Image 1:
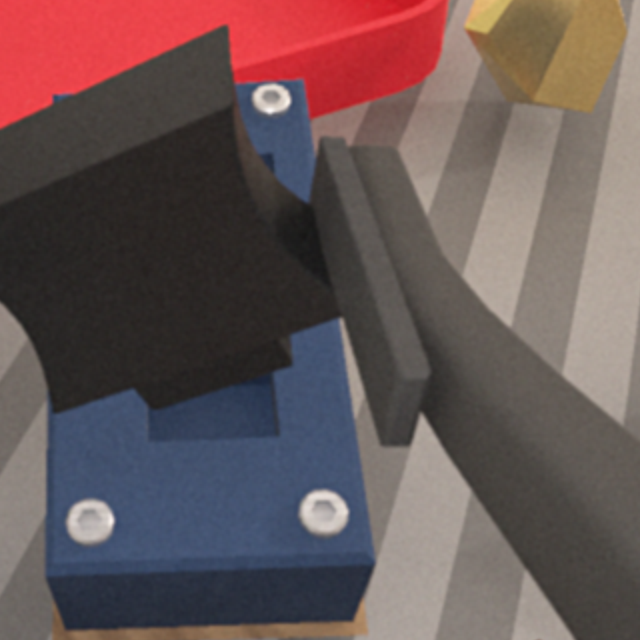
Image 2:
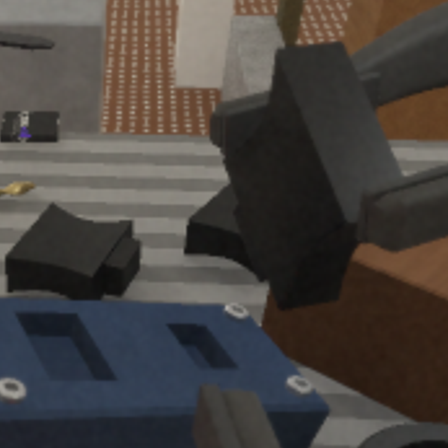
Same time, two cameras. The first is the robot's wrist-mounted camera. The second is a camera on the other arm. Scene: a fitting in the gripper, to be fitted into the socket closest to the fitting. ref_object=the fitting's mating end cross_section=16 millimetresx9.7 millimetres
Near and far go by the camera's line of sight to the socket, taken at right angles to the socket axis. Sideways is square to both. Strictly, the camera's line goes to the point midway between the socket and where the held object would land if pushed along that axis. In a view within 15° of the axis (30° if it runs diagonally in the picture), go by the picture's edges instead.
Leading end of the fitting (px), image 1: (222, 355)
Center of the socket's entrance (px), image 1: (210, 402)
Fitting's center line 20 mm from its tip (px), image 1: (127, 227)
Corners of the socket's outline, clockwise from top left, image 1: (144, 369), (272, 364), (280, 436), (146, 442)
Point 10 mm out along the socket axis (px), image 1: (211, 365)
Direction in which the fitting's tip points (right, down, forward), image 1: [0.51, 0.66, 0.56]
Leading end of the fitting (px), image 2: (267, 245)
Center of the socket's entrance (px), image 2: (202, 346)
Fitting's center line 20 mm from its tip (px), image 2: (311, 177)
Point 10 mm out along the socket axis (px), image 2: (219, 304)
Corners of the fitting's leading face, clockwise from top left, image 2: (233, 215), (276, 209), (302, 275), (258, 282)
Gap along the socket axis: 23.2 mm
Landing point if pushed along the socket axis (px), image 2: (223, 344)
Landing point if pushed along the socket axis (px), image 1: (219, 445)

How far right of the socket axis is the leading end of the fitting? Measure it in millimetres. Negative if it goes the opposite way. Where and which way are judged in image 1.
+1.2

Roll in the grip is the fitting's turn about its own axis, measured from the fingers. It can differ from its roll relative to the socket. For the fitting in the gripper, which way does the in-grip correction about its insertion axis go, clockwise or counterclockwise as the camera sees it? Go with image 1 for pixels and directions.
counterclockwise

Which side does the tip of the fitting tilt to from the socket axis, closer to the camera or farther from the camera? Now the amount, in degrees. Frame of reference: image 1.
13° closer

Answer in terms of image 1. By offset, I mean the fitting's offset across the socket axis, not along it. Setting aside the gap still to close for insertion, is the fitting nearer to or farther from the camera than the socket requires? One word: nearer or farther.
nearer

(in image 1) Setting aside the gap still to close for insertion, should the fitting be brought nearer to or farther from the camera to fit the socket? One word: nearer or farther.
farther

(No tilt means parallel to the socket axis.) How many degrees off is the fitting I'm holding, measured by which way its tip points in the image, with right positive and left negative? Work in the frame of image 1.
27°

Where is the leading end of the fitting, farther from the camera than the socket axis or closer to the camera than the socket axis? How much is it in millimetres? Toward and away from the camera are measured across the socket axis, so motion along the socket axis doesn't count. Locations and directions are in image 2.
4.2 mm farther

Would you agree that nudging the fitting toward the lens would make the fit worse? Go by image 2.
No
